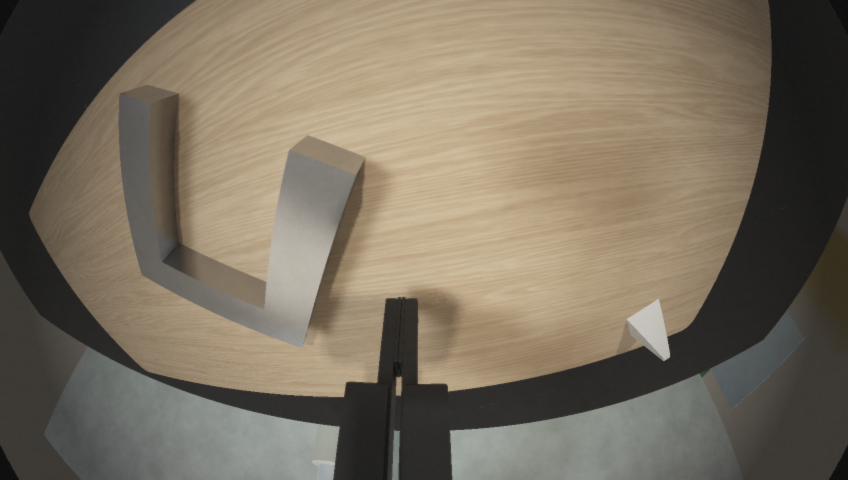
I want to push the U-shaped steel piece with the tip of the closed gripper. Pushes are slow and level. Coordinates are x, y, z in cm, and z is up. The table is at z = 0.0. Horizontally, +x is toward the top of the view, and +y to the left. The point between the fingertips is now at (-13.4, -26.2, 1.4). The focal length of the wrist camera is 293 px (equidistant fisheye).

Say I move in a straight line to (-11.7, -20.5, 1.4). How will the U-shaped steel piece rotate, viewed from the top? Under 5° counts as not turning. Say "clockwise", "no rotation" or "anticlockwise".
no rotation
